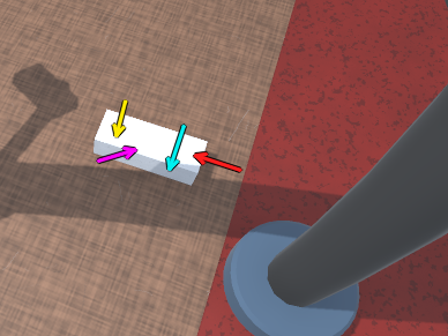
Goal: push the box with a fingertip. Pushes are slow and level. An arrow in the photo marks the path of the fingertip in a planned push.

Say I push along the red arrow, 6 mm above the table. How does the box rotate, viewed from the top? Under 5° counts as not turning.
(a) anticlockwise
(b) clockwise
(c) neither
c
